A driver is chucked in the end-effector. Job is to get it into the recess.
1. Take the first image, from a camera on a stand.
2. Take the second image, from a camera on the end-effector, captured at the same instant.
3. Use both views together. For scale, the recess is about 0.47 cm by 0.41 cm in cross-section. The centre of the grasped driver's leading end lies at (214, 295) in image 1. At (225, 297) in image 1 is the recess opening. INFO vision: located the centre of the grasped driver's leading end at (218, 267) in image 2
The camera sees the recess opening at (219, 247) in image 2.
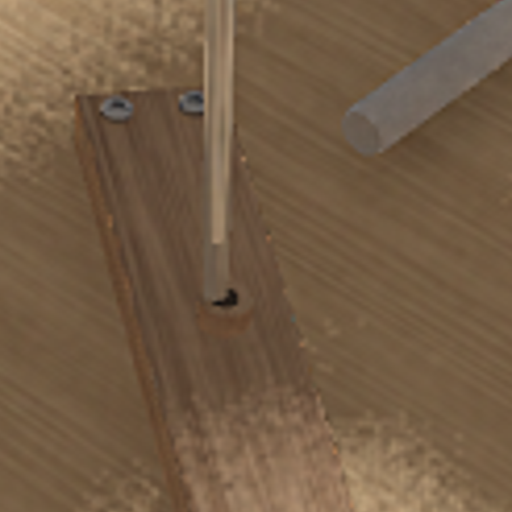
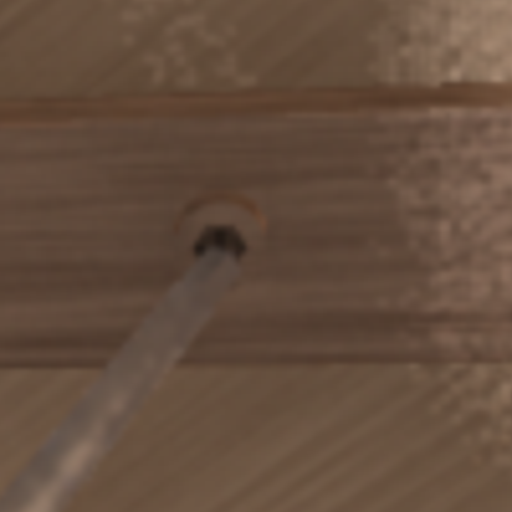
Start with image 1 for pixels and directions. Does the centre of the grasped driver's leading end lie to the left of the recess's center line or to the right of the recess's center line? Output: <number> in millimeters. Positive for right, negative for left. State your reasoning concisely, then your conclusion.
Tip at (214, 295), recess at (225, 297)
Gap along the axis ≈ 0.5 mm
Pushed straight in, it lands at (214, 298)
Its miss has a component of 11.3 px left
Scale that way ≈ 6.89 px/mm
Offset = 11.3 / 6.89 = 1.6 mm
=> -1.6
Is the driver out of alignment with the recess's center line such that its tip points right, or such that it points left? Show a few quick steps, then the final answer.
Tip at (214, 295)
30 mm back along its center line: (218, 113)
If it were straight, that would be at (228, 139)
The difference has a component of 12.2 px left
At about 7.13 px/mm, that's 12.2 / 7.13 = 1.7 mm
Its rear end leans asin(1.7 / 30) = 3° that way, so its tip points right
=> right
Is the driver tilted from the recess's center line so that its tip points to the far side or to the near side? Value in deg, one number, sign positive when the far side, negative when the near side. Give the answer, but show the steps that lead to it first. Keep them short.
If it were straight, the driver would be seen about 47° from end-on
It's seen about 60° from end-on
Its rear end leans 60 - 47 = 13° to the far side, so its tip points to the near side
=> -13
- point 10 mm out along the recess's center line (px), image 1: (230, 247)
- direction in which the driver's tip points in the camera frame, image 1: [-0.02, 0.85, 0.52]
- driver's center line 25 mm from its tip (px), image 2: (146, 358)
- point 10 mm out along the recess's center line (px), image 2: (219, 281)
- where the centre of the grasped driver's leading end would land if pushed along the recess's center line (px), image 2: (218, 265)
